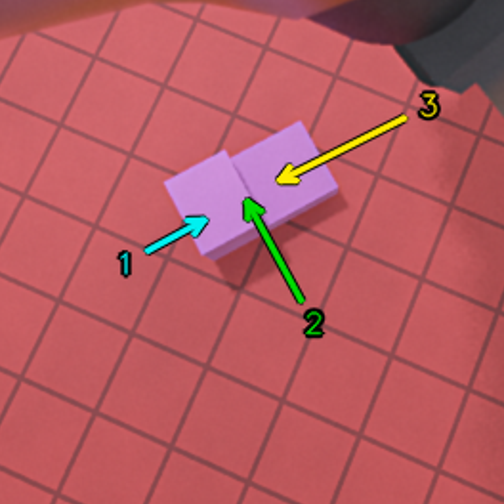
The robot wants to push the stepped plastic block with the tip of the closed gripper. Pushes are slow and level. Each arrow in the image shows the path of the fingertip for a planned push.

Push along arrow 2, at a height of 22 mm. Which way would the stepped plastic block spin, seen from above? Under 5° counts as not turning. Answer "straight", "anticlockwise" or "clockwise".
straight
